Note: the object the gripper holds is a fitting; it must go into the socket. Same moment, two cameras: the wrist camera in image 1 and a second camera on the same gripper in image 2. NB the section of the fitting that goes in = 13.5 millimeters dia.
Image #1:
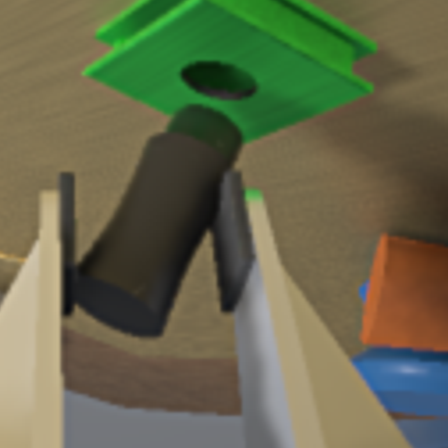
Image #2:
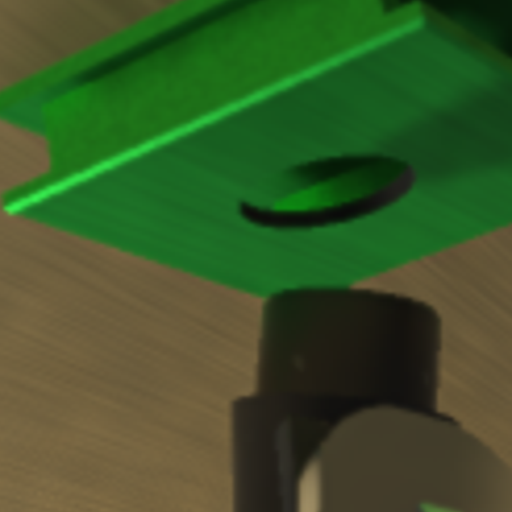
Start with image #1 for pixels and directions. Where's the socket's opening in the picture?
(218, 81)

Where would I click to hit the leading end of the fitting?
(208, 130)

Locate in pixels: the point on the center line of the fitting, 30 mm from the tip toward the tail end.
(132, 273)

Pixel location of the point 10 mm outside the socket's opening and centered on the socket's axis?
(207, 132)

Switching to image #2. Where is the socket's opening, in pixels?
(327, 193)

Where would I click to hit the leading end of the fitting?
(351, 307)

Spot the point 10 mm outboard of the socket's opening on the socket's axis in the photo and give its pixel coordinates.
(352, 312)

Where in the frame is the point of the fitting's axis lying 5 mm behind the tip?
(346, 372)

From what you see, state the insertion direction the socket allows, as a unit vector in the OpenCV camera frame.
[-0.14, -0.89, 0.43]

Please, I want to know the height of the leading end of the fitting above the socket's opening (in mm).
10 mm

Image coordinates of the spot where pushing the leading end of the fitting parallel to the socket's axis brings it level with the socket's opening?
(327, 193)

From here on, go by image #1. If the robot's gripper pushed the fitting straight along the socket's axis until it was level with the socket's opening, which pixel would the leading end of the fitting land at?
(219, 81)

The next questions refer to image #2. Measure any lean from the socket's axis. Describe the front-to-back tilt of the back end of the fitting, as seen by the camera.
Leaning away from the camera

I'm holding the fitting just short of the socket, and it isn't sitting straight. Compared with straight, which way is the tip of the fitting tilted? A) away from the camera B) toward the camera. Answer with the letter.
B

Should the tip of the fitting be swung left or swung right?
It should be swung left.

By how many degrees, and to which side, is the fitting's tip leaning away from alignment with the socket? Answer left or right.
16 degrees, right
